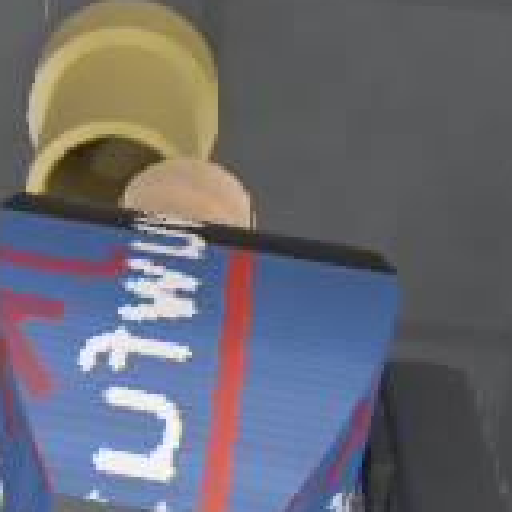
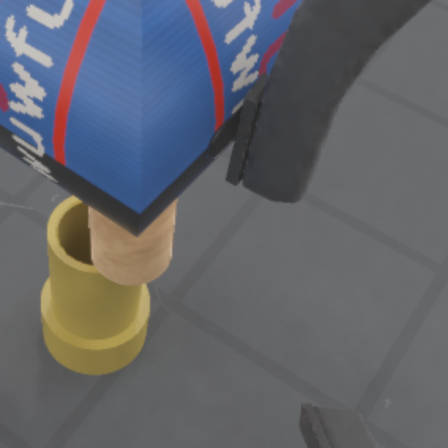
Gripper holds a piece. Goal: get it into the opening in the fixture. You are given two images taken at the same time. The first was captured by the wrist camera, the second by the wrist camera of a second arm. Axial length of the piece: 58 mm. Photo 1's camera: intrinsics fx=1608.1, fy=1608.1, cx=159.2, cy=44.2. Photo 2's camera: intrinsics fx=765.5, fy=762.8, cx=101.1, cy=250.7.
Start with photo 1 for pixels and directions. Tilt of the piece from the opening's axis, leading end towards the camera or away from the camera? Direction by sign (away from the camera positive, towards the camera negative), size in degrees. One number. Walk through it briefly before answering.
If it were straight, the piece would be seen about 24° from end-on
It's seen about 25° from end-on
Its back end leans 25 - 24 = 1° away from the camera, so its leading end points towards the camera
Answer: -1
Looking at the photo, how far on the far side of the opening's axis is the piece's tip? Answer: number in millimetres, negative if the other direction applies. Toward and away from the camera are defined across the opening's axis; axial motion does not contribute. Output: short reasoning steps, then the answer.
Photo 1: leading end at (186, 218), opening at (112, 203)
Photo 2: leading end at (131, 253), opening at (97, 230)
Let g be the gap along the axis, d the offset away from photo 1's camera, and s the offset to the right in photo 1
s ≈ 7.2 mm
In photo 1 it looks 0.6 mm out along the axis: 0.41 g + 0.91 d - 0.05 s = 0.6
In photo 2 it looks -3.5 mm out along the axis: 0.58 g - 0.68 d - 0.45 s = -3.5
Solving: g = 0.5 mm, d = 0.8 mm
Answer: 0.8
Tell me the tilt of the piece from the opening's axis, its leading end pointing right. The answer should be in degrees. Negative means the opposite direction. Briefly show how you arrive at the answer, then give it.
Leading end at (186, 218)
30 mm back along its center line: (167, 381)
If it were straight, that would be at (183, 377)
The difference has a component of 15.5 px left
At about 12.81 px/mm, that's 15.5 / 12.81 = 1.2 mm
Its back end leans asin(1.2 / 30) = 2° that way, so its leading end points right
Answer: 2
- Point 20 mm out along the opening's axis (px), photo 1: (100, 299)
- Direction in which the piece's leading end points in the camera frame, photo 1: [0.06, -0.33, 0.94]
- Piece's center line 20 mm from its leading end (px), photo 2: (133, 172)
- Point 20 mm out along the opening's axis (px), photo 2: (100, 149)
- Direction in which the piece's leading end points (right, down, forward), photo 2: [0.02, 0.57, 0.82]
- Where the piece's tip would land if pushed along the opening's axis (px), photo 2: (131, 254)
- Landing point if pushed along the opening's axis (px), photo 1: (186, 216)
